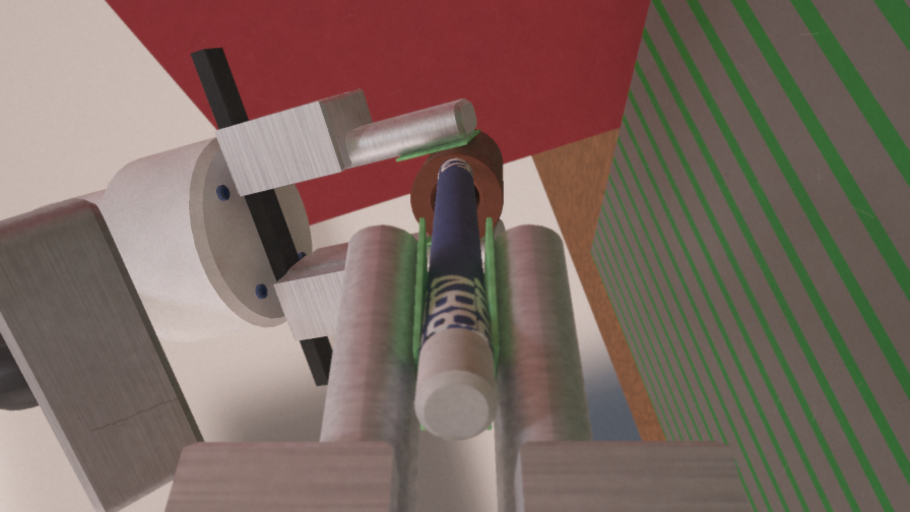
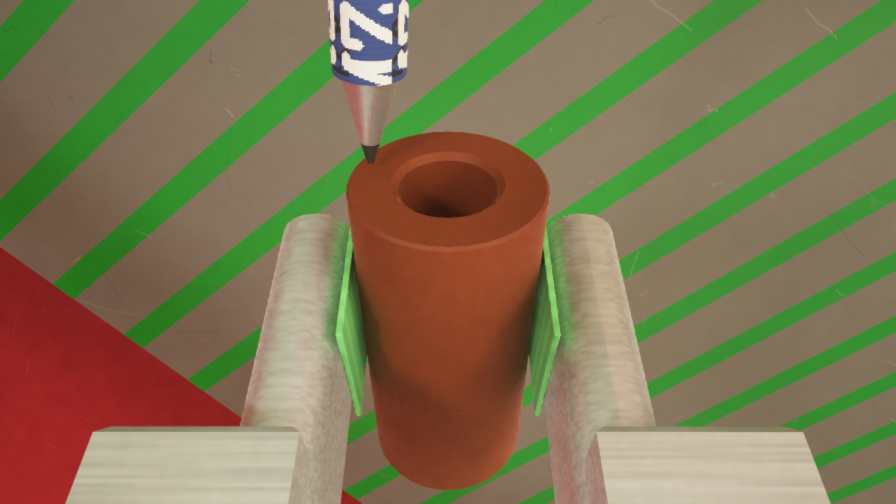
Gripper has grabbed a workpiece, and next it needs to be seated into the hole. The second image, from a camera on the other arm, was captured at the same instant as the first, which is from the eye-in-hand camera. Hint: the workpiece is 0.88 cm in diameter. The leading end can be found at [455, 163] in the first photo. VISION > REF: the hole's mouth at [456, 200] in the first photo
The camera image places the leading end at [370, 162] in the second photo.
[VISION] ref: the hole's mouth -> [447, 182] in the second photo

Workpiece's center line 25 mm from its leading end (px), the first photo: [455, 188]
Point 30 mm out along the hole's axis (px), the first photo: [448, 229]
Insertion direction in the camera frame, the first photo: [0.07, -0.32, 0.95]
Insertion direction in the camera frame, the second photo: [0.00, 0.75, 0.66]
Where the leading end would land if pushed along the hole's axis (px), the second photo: [371, 171]
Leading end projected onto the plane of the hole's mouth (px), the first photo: [455, 162]
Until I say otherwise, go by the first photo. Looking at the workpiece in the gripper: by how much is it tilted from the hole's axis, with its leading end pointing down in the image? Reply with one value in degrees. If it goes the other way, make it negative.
-2.9
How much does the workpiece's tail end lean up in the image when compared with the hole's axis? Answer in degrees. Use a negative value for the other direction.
-2.9
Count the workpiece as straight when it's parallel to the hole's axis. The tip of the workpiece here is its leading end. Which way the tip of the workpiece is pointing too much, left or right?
It points too much to the left.
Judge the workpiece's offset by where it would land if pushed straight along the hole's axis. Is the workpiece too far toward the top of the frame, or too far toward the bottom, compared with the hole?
Too far toward the top
